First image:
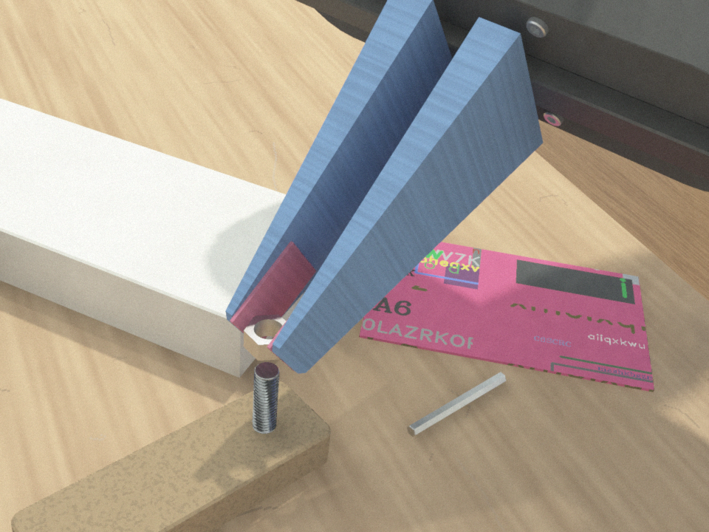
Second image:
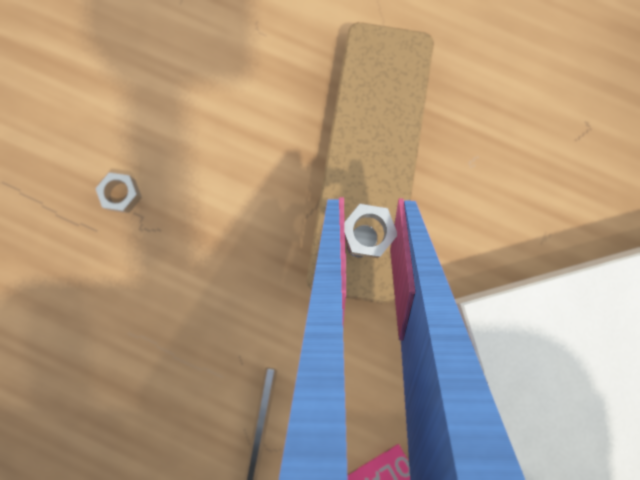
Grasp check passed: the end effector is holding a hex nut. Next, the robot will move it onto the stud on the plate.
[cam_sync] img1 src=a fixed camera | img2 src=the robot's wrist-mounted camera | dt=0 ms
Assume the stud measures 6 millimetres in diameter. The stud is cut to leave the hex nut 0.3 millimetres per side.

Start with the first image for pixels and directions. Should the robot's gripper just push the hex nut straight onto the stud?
Yes. It's lined up and straight, so guide it straight on.
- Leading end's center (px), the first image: (268, 346)
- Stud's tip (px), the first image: (266, 370)
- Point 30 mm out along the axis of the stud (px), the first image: (271, 268)
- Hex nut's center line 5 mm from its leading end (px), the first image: (268, 329)
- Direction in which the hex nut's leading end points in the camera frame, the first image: [-0.09, 0.79, 0.61]
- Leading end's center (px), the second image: (367, 233)
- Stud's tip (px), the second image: (364, 237)
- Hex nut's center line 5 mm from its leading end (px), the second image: (370, 230)
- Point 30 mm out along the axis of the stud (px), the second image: (380, 216)
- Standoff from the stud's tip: 8 mm
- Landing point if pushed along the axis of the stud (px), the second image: (364, 237)
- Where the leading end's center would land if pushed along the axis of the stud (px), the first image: (266, 370)
